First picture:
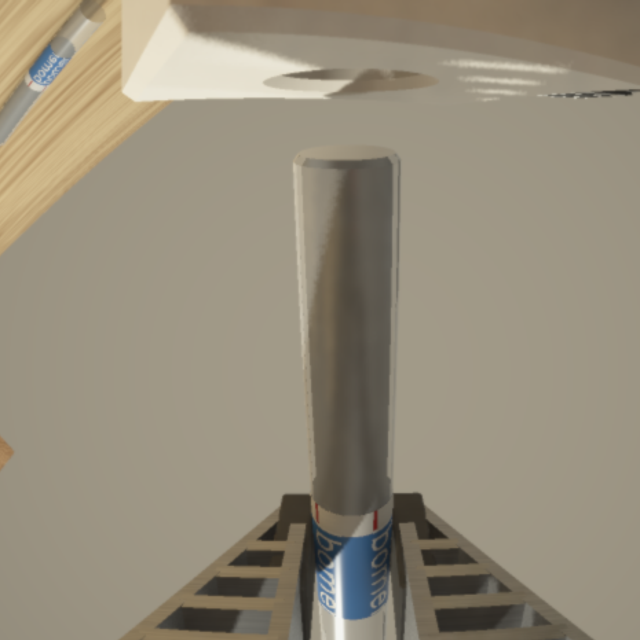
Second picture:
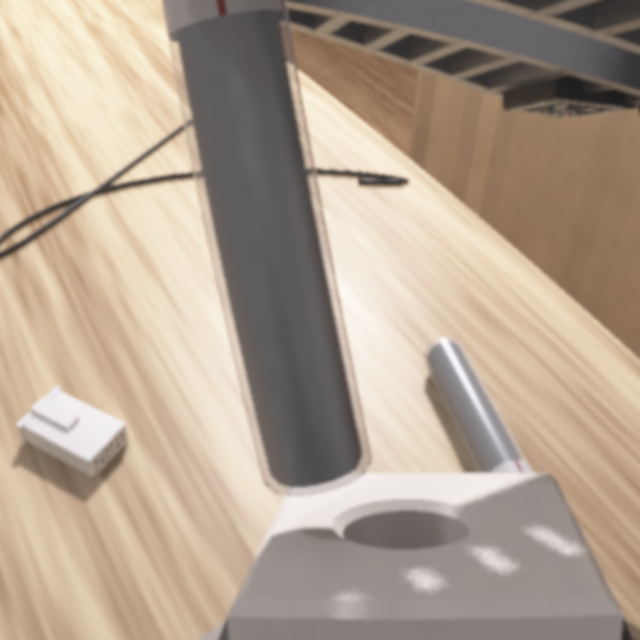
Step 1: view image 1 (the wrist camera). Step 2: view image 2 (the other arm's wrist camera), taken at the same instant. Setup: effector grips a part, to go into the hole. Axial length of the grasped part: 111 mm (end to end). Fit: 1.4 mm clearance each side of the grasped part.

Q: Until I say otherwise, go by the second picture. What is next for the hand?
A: Tilt the part's tail end 9.8 degrees right and 3.9 degrees away from the camera, pivoting on its tip. Move the part 11.0 mm right and 3.5 mm away from the camera. Then guide it straight in.
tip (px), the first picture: (347, 151)
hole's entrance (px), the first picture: (350, 81)
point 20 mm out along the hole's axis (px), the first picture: (352, 256)
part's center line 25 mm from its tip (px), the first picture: (349, 324)
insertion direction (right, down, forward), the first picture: [-0.01, -0.95, -0.33]
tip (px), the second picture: (319, 475)
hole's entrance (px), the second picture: (405, 521)
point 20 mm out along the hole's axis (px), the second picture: (404, 372)
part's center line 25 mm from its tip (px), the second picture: (276, 279)
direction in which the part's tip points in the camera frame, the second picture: [0.17, 0.93, 0.32]
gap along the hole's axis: 7.8 mm
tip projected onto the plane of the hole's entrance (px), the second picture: (321, 533)
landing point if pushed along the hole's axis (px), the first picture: (346, 93)
